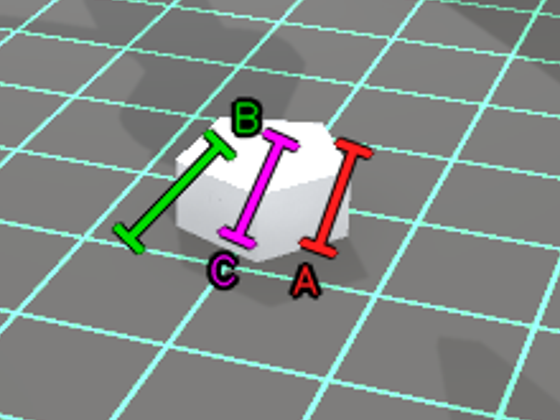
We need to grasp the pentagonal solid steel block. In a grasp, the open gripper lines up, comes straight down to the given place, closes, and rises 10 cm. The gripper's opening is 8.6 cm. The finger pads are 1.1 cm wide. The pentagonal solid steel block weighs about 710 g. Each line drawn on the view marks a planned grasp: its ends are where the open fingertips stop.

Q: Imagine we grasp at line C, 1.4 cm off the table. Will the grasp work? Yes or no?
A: Yes
